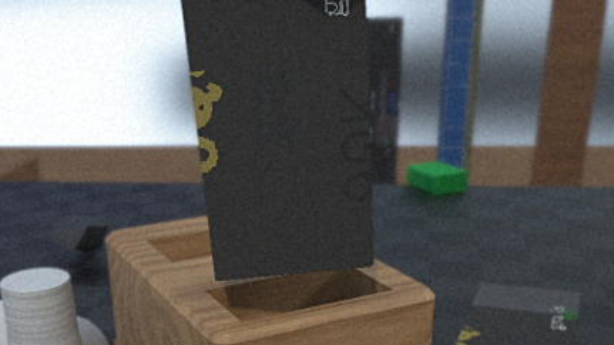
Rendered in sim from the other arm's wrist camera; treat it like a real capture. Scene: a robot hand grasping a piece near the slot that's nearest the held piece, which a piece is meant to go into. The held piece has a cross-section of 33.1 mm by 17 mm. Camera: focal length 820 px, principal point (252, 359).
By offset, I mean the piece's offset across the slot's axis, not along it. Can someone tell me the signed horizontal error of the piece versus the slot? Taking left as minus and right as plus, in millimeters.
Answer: -1.2 mm

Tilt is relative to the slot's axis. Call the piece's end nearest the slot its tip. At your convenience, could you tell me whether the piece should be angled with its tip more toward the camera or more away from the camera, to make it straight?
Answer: Toward

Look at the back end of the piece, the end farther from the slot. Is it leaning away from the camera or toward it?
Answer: Toward it

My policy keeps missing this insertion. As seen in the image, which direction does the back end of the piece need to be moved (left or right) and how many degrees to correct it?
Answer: Right, 4 degrees

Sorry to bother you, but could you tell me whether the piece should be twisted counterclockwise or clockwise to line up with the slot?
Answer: Counterclockwise
